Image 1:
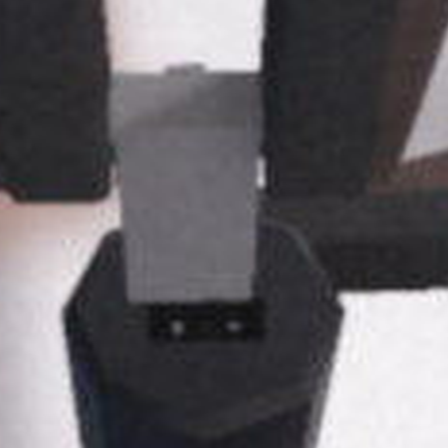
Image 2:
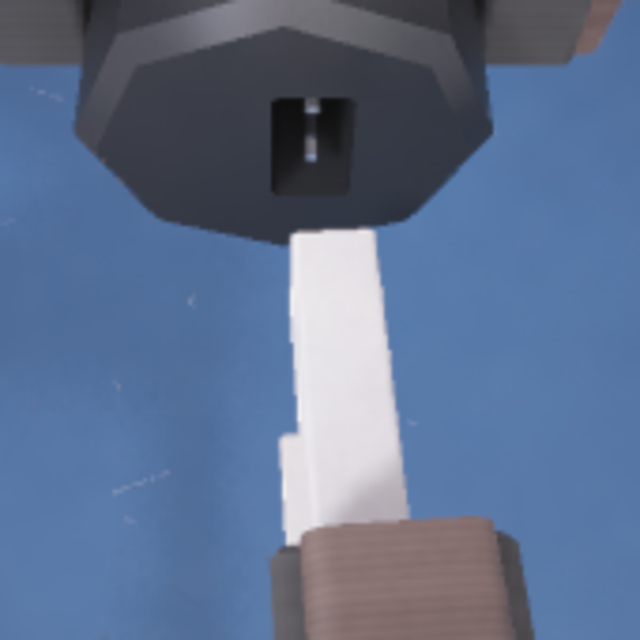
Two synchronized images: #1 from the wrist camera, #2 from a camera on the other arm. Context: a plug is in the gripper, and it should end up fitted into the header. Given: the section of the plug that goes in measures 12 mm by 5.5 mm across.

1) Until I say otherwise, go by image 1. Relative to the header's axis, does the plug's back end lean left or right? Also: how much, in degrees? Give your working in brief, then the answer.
Tip at (189, 278)
20 mm back along its center line: (186, 153)
If it were straight, that would be at (191, 141)
The difference has a component of 4.3 px left
At about 11.73 px/mm, that's 4.3 / 11.73 = 0.4 mm
Its back end leans asin(0.4 / 20) = 1° that way, so its tip points right
Answer: Left, 1 degree

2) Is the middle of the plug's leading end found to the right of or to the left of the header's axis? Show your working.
Tip at (189, 278), header at (205, 318)
Gap along the axis ≈ 9.0 mm
Pushed straight in, it lands at (188, 327)
Its miss has a component of 17.2 px left
Scale that way ≈ 9.43 px/mm
Offset = 17.2 / 9.43 = 1.8 mm
Answer: Left

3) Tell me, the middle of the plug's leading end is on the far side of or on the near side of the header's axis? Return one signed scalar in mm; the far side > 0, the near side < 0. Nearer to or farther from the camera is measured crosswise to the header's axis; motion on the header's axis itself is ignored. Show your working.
Image 1: tip at (189, 278), header at (205, 318)
Image 2: tip at (329, 270), header at (311, 150)
Let g be the gap along the axis, d the offset away from image 1's camera, and s the offset to the right in image 1
s ≈ -1.8 mm
In image 1 it looks 3.9 mm out along the axis: 0.56 g + 0.83 d + 0.01 s = 3.9
In image 2 it looks 8.5 mm out along the axis: 0.82 g - 0.04 d - 0.57 s = 8.5
Solving: g = 9.0 mm, d = -1.4 mm
Answer: -1.4

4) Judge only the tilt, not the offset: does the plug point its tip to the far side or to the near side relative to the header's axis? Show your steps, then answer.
If it were straight, the plug would be seen about 36° from end-on
It's seen about 32° from end-on
Its back end leans 36 - 32 = 4° to the near side, so its tip points to the far side
Answer: Far side
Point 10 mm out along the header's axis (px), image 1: (208, 262)
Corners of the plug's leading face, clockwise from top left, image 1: (129, 256), (248, 254), (250, 300), (128, 303)
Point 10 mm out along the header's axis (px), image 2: (313, 270)
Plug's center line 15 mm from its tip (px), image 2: (349, 483)
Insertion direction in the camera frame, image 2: [0.00, -0.82, 0.58]
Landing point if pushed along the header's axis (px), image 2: (327, 164)

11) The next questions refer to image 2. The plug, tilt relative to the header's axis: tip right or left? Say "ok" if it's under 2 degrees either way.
Left

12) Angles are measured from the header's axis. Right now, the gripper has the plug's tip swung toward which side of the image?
Left
